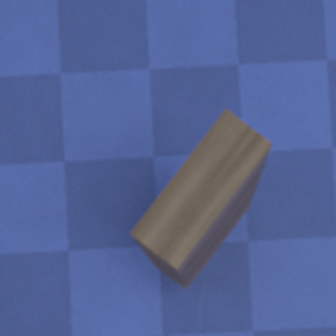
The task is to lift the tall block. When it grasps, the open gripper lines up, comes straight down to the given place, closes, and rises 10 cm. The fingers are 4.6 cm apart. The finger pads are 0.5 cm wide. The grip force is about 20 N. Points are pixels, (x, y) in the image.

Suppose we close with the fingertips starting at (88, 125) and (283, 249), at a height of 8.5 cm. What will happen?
The fingers miss it, and close on air.
